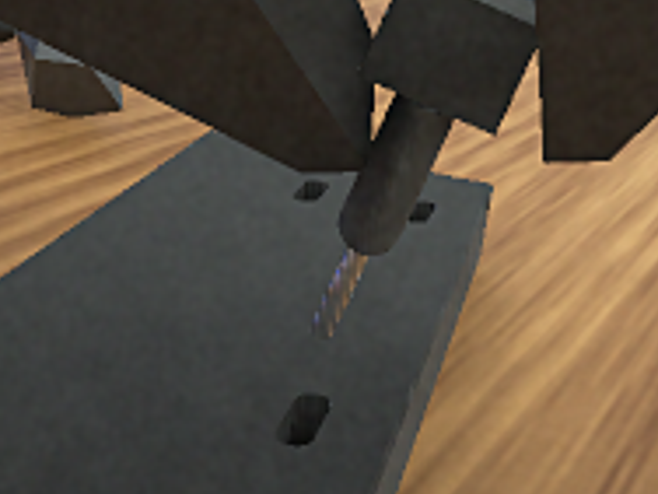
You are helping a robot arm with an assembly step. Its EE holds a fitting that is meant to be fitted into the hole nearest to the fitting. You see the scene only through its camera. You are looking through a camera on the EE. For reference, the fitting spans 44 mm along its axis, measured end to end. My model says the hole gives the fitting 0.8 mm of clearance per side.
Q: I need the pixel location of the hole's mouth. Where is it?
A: (304, 418)
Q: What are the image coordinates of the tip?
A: (326, 319)
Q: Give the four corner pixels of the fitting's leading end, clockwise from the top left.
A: (323, 298), (343, 306), (328, 342), (308, 333)
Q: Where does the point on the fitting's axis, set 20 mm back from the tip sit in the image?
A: (395, 169)
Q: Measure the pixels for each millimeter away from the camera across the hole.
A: 4.2
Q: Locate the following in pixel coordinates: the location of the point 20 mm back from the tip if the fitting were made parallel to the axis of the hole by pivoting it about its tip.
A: (356, 156)
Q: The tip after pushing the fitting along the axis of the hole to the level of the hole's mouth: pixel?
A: (315, 377)
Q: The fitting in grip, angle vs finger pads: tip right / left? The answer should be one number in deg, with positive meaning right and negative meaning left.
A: -27
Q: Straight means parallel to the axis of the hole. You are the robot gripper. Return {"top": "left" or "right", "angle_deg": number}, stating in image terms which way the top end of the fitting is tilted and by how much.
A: {"top": "right", "angle_deg": 14}
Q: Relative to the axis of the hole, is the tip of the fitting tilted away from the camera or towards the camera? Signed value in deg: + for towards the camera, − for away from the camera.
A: -3
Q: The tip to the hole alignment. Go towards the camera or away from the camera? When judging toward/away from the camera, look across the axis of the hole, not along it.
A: Towards
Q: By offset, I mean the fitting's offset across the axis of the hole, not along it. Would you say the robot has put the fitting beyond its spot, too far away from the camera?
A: Yes
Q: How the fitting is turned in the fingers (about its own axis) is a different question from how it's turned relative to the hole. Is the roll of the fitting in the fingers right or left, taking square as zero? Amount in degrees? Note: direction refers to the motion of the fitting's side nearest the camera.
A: 1° left
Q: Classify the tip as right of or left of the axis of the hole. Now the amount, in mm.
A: 0 mm
